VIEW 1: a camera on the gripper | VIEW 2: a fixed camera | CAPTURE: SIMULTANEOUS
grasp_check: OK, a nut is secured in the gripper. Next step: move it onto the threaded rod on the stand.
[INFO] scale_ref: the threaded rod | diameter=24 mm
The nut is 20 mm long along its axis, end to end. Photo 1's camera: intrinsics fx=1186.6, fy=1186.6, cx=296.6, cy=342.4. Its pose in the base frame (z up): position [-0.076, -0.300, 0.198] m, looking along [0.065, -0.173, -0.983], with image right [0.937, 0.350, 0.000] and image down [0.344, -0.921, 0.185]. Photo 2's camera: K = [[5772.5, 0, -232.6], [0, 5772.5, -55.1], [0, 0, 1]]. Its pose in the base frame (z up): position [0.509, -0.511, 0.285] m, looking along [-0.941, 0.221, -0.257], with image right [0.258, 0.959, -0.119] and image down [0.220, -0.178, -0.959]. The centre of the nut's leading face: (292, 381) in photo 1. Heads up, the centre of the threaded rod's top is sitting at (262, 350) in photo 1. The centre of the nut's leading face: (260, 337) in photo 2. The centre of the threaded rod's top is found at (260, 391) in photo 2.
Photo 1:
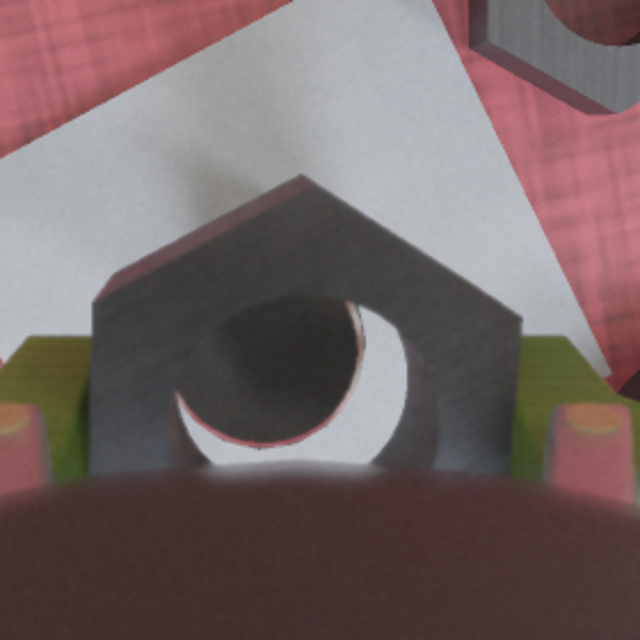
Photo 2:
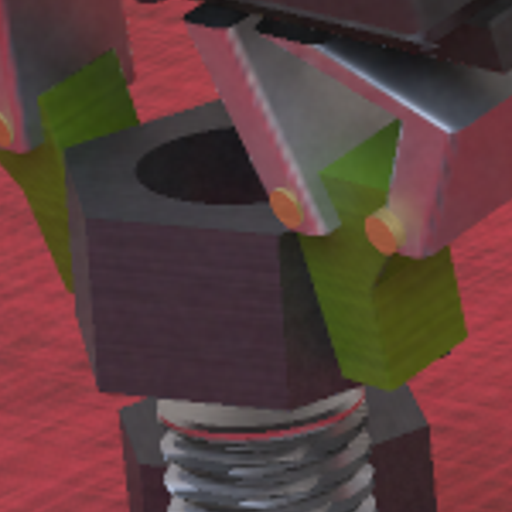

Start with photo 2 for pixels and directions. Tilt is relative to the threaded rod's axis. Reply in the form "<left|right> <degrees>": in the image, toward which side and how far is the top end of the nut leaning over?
right 1.9
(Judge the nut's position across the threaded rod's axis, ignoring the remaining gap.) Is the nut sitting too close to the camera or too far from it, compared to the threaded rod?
Too close
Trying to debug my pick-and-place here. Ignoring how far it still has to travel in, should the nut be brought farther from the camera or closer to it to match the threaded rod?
Farther
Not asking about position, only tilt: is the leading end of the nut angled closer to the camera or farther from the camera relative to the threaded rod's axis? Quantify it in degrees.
Farther, 2.7°
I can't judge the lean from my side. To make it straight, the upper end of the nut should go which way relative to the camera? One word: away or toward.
away
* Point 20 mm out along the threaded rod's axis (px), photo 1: (256, 390)
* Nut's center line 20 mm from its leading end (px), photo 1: (304, 430)
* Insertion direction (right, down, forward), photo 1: [0.00, -0.18, 0.98]
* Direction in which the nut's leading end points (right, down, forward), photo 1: [-0.06, -0.19, 0.98]
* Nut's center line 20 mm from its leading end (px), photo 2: (248, 167)
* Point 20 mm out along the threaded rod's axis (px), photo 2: (242, 221)
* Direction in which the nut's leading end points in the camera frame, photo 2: [0.09, 0.95, 0.30]
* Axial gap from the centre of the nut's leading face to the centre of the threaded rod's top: 0.77 cm
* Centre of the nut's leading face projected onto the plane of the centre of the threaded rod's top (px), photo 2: (267, 402)
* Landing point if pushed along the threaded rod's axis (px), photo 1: (292, 367)
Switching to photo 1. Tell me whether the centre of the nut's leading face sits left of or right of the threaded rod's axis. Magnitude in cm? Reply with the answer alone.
Right, 0.34 cm
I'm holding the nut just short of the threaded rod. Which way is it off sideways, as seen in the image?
Right.
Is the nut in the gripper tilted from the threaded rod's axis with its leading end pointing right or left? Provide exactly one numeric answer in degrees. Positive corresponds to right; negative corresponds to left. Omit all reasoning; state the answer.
-3.3
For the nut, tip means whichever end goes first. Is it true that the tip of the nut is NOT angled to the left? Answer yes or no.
no
